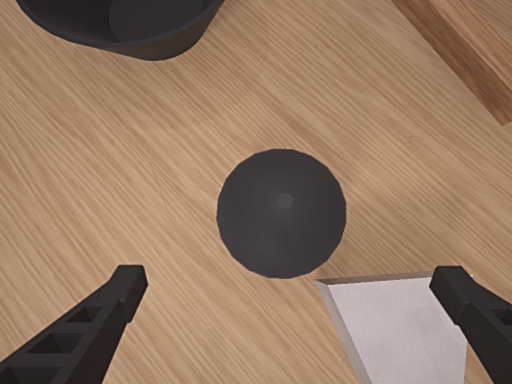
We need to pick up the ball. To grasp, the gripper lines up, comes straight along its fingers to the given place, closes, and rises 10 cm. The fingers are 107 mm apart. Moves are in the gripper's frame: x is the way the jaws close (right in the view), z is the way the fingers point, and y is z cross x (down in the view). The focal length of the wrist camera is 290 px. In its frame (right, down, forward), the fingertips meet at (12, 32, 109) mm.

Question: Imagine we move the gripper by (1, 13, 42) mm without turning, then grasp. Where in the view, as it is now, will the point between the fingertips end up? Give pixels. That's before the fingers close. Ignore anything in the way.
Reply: (281, 238)

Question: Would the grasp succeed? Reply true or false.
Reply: true

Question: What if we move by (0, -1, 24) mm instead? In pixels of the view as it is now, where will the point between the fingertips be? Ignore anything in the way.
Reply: (284, 237)

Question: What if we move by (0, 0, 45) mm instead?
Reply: (280, 213)
